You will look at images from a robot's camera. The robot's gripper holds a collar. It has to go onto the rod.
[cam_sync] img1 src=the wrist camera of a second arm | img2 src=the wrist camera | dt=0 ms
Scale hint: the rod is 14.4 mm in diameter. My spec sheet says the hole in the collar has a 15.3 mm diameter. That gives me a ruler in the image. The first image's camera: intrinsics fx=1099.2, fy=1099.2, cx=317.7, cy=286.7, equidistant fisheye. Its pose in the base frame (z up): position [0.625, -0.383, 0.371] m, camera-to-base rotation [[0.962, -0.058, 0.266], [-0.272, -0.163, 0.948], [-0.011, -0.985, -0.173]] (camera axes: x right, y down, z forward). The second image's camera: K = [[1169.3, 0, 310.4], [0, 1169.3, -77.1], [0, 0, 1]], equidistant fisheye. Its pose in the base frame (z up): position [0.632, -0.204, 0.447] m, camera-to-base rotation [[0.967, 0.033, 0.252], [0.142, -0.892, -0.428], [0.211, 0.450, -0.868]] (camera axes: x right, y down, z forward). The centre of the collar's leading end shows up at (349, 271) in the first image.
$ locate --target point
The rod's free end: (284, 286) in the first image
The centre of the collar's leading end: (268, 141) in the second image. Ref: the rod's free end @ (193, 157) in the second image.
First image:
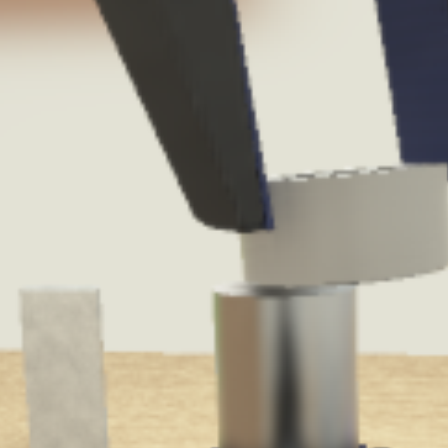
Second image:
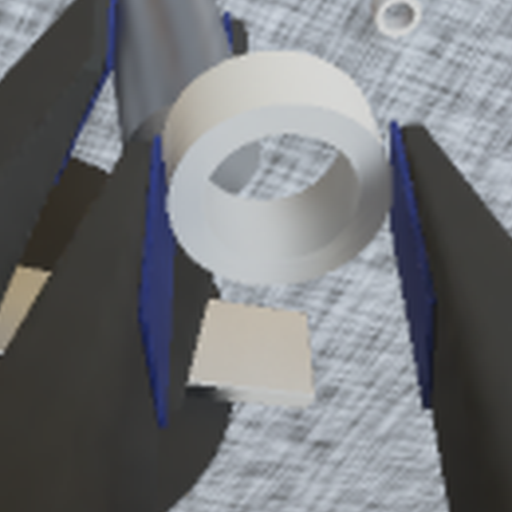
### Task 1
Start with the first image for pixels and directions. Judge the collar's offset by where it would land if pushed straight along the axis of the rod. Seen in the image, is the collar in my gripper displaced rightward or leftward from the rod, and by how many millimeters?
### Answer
Rightward, 7 mm
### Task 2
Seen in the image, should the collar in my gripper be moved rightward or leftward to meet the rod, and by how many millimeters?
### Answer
Leftward, 7 mm
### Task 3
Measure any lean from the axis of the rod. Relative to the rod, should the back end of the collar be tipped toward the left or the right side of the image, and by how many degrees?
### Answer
Toward the right side, 4 degrees
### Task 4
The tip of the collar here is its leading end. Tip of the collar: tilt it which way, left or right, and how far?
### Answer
4° to the left
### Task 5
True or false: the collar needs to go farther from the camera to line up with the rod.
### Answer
False
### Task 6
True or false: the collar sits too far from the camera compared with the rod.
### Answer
True
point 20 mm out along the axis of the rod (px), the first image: (280, 85)
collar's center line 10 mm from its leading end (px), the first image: (341, 175)
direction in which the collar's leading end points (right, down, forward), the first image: [0.09, 0.99, 0.13]
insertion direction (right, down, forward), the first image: [0.02, 0.99, 0.14]
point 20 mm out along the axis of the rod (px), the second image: (223, 285)
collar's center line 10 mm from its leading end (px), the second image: (281, 197)
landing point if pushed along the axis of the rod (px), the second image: (267, 136)
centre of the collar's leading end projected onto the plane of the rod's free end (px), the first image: (349, 279)
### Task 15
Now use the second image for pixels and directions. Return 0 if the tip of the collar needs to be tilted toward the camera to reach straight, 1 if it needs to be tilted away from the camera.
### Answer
0
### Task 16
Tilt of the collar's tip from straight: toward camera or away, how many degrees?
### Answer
Away, 2°
